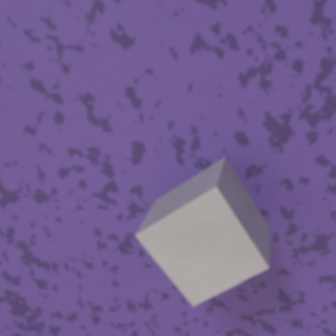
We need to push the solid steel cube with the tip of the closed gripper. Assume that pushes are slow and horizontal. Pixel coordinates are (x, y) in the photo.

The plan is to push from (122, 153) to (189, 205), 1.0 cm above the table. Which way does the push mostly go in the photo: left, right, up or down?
right

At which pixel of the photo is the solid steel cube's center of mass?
(209, 232)

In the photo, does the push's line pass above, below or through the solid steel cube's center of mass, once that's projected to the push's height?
Through it

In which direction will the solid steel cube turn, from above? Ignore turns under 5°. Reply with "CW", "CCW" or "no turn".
no turn
